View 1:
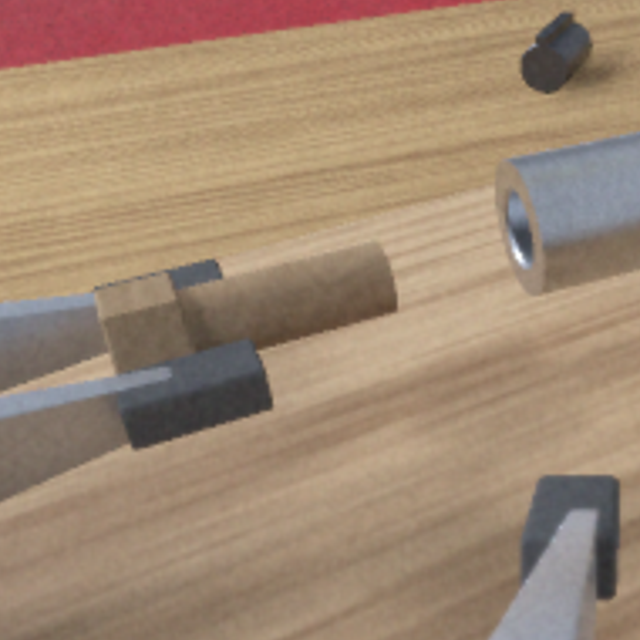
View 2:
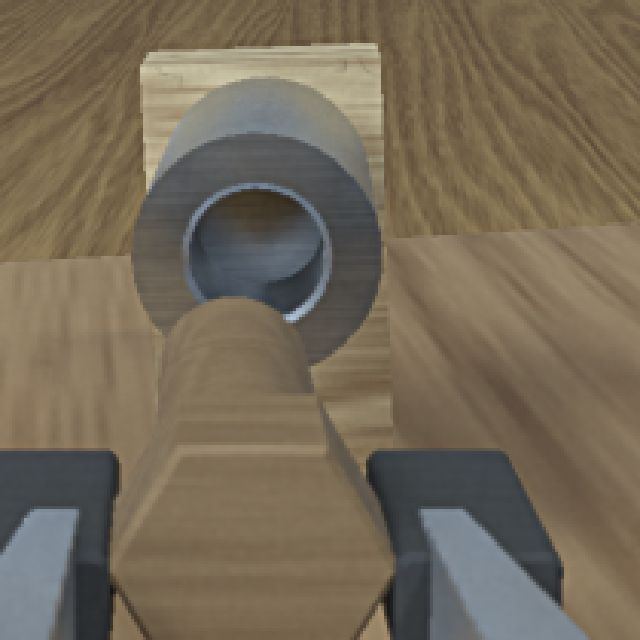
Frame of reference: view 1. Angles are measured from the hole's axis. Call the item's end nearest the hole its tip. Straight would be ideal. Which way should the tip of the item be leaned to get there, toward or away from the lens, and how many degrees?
Toward the lens, 3.4°
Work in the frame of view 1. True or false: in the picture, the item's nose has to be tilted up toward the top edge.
False
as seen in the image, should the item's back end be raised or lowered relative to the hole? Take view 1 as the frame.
it should be raised.
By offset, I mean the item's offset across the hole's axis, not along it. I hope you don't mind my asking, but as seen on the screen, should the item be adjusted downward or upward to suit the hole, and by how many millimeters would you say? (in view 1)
Upward, 2.7 mm
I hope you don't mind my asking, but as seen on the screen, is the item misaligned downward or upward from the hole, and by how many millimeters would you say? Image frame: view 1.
Downward, 2.7 mm
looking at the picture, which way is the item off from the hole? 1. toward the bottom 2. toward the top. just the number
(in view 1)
1
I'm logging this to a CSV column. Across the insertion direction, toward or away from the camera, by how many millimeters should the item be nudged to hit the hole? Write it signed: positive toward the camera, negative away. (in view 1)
3.1
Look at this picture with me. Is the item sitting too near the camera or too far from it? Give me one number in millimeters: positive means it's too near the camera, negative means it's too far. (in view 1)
-3.1 mm
